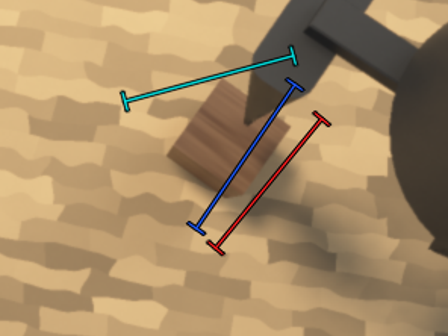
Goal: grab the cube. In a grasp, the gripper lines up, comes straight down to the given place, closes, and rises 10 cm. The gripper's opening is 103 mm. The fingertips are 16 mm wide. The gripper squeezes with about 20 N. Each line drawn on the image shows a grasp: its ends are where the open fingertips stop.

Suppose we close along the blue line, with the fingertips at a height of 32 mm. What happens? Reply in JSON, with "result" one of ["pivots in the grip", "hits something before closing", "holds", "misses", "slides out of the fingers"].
{"result": "holds"}
